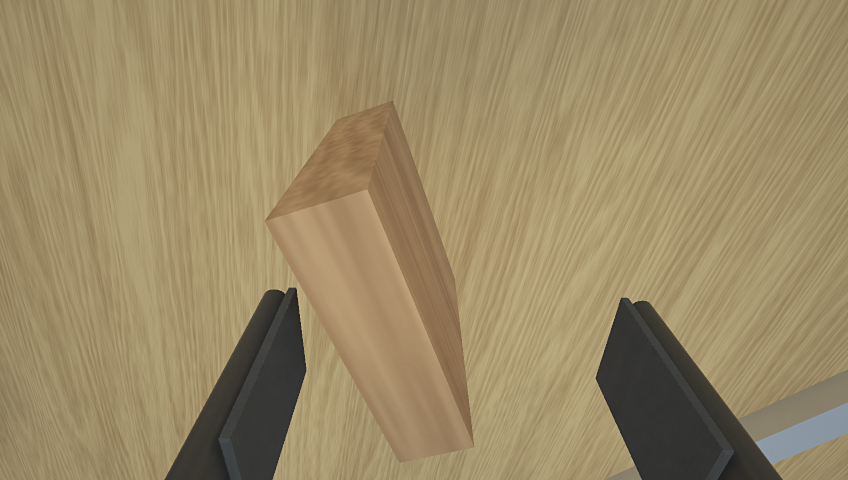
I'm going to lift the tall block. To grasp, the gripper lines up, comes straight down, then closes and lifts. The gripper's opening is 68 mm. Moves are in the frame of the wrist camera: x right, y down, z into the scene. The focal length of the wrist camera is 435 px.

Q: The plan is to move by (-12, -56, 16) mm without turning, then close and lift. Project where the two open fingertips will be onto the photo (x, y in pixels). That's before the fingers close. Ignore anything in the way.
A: (274, 100) and (537, 111)

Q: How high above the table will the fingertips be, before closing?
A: 24 mm

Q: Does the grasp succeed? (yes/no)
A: yes

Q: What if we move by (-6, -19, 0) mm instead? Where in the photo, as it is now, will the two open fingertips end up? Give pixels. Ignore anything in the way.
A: (273, 243) and (578, 253)

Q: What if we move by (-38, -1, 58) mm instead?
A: (242, 294) and (433, 299)

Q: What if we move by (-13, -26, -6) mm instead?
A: (231, 209) and (555, 220)

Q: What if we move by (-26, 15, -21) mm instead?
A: (114, 444) and (508, 452)
